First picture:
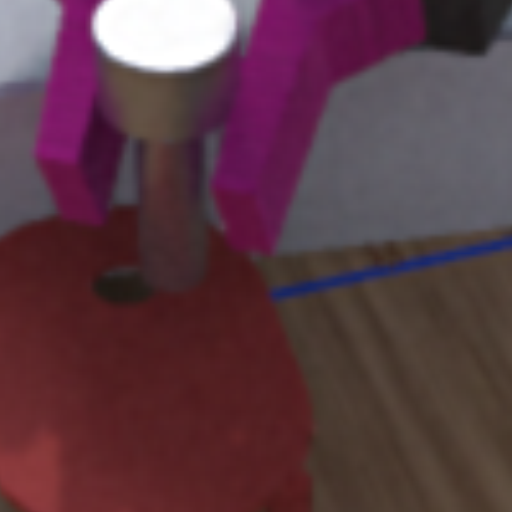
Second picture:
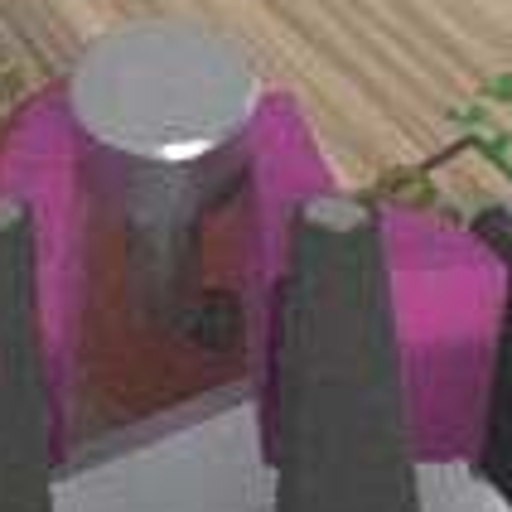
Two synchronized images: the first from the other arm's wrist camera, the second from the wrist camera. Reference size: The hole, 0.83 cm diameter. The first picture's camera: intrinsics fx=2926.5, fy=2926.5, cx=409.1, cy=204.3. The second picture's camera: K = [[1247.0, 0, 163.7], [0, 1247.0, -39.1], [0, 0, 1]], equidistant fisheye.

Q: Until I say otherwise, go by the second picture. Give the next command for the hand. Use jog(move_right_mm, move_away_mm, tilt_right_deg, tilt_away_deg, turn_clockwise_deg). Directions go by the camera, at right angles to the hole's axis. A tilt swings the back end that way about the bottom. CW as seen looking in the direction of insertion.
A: jog(6.0, 0.4, 0, 0, 0)
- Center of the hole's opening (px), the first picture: [125, 281]
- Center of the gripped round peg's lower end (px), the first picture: [173, 269]
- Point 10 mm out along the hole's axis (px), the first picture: [122, 217]
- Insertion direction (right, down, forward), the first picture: [-0.03, 0.76, 0.65]
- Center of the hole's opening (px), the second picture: [218, 319]
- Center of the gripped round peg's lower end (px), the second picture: [163, 305]
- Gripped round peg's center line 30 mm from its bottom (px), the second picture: [163, 126]
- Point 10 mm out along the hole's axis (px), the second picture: [222, 269]
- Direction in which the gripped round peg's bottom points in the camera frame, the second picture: [0.00, 0.74, 0.67]
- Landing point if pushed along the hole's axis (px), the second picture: [163, 320]
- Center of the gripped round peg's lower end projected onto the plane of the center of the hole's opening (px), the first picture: [174, 289]
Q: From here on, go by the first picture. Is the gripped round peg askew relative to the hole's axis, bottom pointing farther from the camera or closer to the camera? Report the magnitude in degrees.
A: 0°
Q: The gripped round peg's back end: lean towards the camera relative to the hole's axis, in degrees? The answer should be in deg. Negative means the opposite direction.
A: 0
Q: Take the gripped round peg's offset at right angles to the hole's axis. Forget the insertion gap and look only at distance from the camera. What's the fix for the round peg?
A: Move it away from the camera.
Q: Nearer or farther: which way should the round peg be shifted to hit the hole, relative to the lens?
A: Farther
